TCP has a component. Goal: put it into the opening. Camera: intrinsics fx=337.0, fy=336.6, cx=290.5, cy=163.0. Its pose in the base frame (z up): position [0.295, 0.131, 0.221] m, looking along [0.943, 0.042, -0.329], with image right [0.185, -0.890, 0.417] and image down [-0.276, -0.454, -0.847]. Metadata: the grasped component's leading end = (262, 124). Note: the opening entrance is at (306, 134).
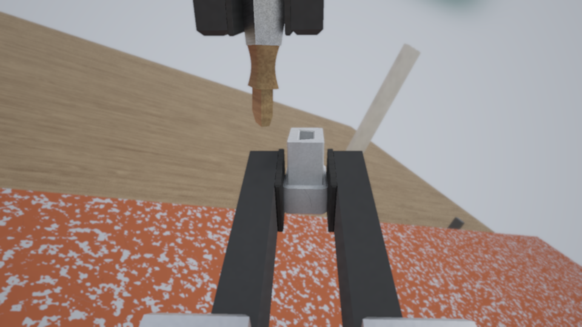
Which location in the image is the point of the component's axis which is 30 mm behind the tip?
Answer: (262, 34)

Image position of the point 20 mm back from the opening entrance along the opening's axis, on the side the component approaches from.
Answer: (306, 72)

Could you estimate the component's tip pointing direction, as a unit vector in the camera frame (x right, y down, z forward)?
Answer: [-0.03, 0.95, 0.31]

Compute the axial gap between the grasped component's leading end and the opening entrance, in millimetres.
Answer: 2 mm

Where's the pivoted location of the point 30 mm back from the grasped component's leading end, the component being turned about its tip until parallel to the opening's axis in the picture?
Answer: (259, 34)

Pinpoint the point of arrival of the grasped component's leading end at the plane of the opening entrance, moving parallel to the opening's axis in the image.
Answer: (262, 129)

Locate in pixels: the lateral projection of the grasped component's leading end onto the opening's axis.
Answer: (306, 129)

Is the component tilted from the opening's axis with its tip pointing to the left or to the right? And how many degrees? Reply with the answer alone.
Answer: Left, 2.1°

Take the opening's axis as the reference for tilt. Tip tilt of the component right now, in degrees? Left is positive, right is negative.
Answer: +2.1°

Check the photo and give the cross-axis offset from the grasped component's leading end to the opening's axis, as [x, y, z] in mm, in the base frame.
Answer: [-5.6, -15.1, 6.8]

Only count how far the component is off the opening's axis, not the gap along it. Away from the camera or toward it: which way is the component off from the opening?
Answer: away

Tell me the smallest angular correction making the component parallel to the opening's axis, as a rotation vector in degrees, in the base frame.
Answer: [-2, -1, 0]

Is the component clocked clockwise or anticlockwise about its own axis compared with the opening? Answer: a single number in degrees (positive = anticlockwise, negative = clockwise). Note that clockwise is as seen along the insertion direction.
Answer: 22.4

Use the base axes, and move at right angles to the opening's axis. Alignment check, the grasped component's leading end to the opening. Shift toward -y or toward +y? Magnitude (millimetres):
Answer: -y, 15 mm

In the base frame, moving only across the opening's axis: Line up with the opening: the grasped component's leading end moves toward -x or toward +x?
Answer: -x

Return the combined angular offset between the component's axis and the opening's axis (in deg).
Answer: 2.1°
